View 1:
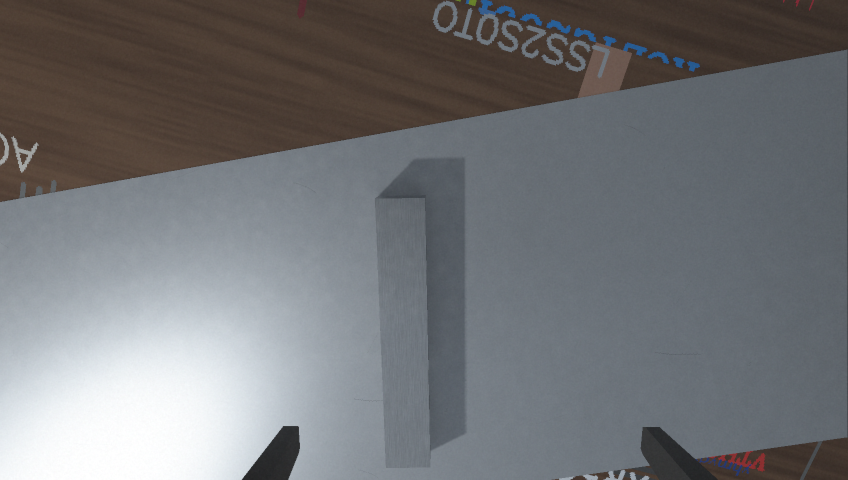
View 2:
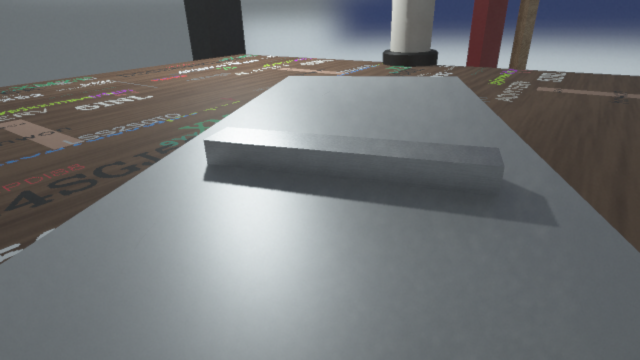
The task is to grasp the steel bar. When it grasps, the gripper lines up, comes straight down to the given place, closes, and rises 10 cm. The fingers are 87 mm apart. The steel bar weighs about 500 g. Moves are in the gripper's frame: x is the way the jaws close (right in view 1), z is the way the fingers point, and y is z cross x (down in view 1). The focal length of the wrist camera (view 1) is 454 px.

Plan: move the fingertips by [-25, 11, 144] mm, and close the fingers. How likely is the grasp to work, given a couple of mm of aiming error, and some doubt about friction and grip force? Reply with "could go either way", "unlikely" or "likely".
likely

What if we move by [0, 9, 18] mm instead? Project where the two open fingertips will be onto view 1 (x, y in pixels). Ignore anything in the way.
[318, 425] and [610, 426]

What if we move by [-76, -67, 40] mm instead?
[84, 168] and [358, 167]

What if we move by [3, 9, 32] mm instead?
[338, 401] and [604, 401]

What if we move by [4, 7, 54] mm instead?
[351, 364] and [584, 364]

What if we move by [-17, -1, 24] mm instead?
[266, 384] and [549, 384]

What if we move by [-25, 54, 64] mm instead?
[291, 460] and [499, 460]

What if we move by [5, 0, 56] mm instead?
[355, 345] and [586, 345]

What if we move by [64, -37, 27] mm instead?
[532, 269] and [829, 268]
